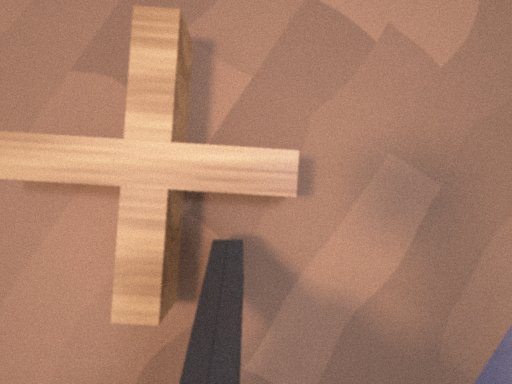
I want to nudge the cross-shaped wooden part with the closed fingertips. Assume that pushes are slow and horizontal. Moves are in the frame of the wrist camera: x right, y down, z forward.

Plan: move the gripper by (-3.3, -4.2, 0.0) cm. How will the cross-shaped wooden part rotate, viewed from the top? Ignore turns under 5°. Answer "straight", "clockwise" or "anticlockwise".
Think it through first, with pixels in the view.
The push goes from (229, 258) to (156, 166).
In the view, it goes mostly up.
The center of mass is at (157, 167).
The push's line passes through the center of mass.
Pushing up, through the center of mass, slides it with almost no turn.
Answer: straight
